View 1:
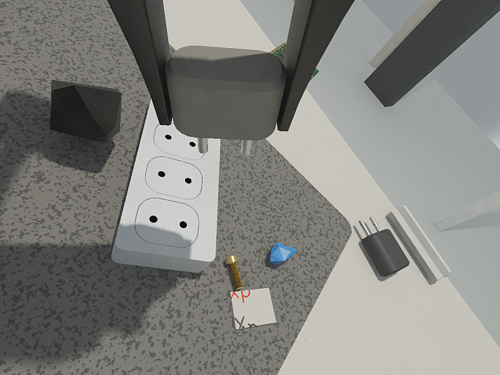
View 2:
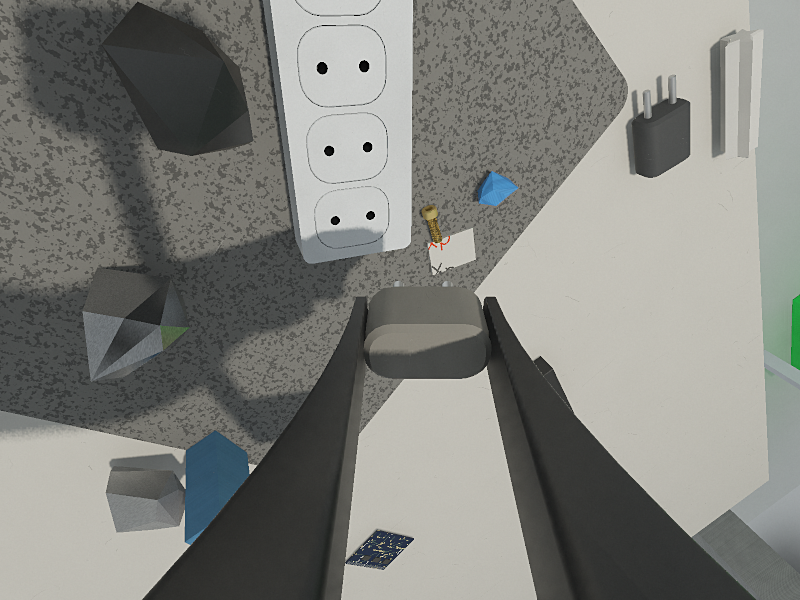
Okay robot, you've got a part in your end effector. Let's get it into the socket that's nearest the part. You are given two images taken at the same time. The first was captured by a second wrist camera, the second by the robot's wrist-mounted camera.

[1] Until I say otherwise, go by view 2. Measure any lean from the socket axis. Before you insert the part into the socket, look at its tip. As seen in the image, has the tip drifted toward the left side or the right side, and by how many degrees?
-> The right side, 21 degrees

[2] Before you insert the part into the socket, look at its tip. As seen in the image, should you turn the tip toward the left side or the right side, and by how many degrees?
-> The left side, 21 degrees

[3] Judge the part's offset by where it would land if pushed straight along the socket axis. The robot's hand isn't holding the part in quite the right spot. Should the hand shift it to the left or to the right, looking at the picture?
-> It should shift it to the left.
